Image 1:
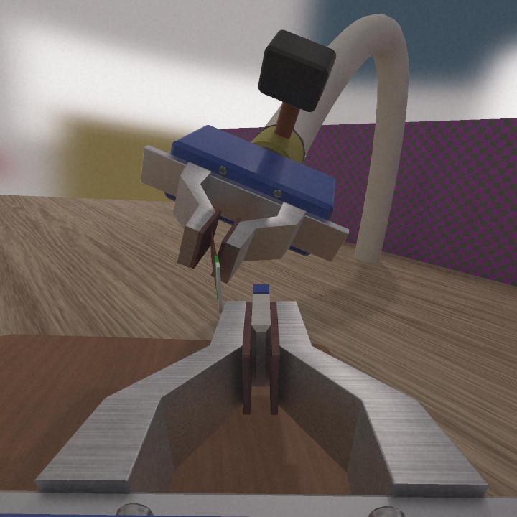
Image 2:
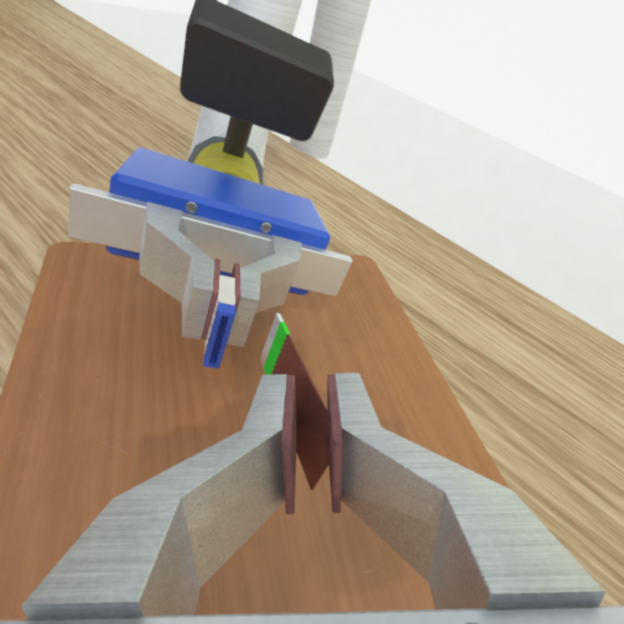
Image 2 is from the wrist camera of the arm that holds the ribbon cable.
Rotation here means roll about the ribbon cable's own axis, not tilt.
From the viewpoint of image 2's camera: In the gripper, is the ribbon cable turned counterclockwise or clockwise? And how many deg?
Clockwise, 22 degrees
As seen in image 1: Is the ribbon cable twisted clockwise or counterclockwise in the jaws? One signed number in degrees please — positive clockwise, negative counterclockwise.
-22
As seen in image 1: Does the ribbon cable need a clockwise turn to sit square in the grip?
Yes
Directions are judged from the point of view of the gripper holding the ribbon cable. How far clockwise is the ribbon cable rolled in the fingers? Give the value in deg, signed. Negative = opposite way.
22
